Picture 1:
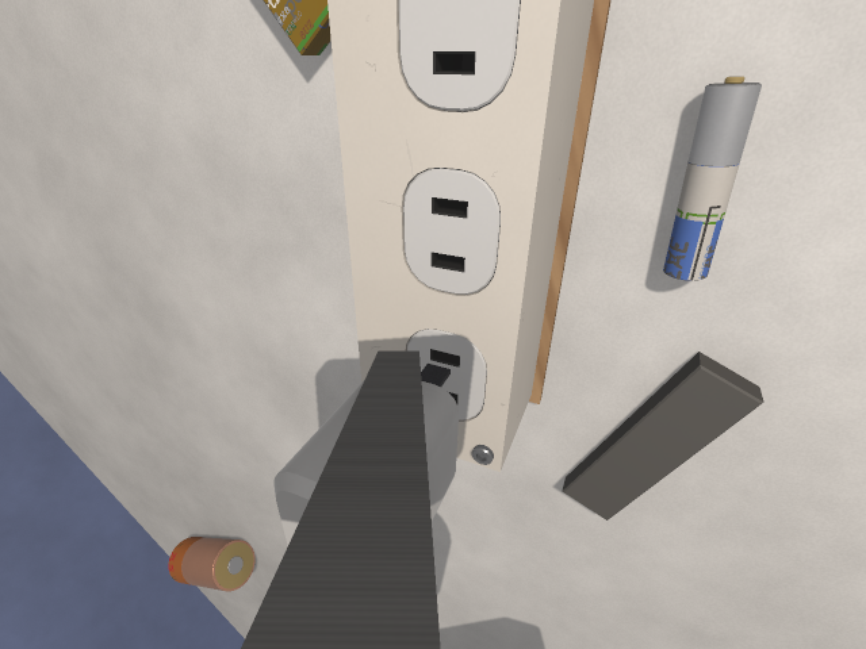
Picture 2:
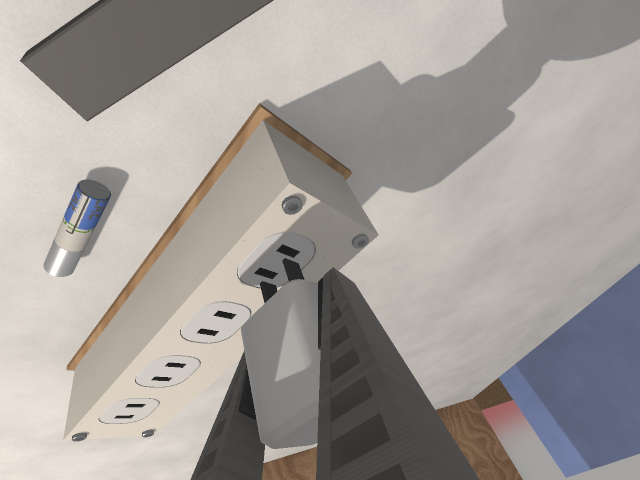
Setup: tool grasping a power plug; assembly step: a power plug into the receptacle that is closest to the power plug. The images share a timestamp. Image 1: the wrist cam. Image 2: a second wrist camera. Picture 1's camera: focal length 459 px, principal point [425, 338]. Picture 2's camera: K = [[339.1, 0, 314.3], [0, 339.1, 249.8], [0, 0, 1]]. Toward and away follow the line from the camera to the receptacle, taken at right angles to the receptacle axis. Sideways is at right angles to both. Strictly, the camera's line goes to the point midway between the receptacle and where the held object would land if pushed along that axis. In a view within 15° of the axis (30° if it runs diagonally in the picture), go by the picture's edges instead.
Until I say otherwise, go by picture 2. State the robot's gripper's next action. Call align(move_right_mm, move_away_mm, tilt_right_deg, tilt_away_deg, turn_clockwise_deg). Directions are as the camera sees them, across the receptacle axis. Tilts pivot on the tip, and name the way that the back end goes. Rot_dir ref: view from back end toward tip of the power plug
align(0.4, 0.3, 0, 0, 0)
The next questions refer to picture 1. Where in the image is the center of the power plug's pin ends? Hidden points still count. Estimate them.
[439, 387]
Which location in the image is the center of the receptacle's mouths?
[444, 377]
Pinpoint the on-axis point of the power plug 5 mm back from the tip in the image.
[431, 398]
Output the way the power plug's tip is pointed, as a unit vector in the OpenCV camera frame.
[0.41, -0.48, 0.78]
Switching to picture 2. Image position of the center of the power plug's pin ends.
[278, 272]
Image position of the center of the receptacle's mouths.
[277, 262]
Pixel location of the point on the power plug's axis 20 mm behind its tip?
[293, 321]
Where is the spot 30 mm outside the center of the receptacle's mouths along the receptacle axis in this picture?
[299, 336]
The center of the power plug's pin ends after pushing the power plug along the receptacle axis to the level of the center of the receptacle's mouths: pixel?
[275, 262]
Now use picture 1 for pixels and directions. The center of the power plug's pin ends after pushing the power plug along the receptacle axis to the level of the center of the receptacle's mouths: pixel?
[445, 377]
